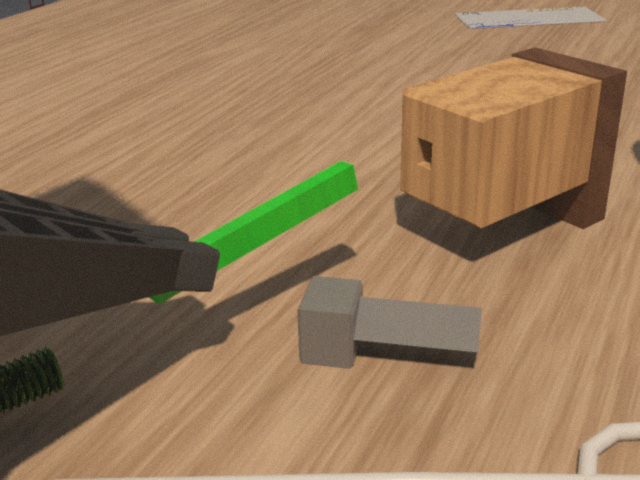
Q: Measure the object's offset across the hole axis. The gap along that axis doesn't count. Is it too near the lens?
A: Yes

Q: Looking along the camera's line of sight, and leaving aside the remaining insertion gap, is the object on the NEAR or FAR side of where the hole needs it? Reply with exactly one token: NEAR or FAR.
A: NEAR

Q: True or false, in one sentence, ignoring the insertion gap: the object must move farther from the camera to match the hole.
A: True, it must move farther from the camera.

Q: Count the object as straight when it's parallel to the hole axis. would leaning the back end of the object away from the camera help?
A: no

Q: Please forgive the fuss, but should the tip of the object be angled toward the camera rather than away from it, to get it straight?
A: No

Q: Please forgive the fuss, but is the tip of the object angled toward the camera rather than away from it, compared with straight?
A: Yes

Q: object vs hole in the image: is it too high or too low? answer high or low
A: high

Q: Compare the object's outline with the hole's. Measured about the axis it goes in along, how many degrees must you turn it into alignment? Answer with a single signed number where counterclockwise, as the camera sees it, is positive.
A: -5.6 degrees

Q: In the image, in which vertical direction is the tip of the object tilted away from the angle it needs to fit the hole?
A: Up

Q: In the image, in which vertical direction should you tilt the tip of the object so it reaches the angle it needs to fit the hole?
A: Down
